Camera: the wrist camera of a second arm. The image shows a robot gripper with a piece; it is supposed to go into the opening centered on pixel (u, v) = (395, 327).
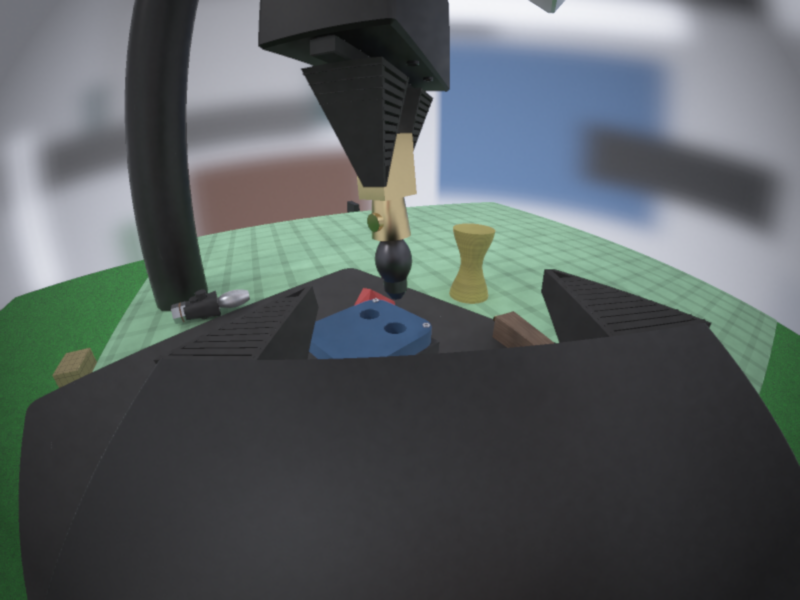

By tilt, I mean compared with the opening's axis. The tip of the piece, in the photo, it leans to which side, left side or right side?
right

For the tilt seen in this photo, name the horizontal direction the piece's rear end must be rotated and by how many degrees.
Right, 4°

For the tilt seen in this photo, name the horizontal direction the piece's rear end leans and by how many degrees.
Left, 4°

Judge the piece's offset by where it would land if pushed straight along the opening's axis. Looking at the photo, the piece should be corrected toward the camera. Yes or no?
No

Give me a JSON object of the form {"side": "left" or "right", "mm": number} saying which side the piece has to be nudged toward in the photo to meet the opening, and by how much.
{"side": "left", "mm": 1.0}
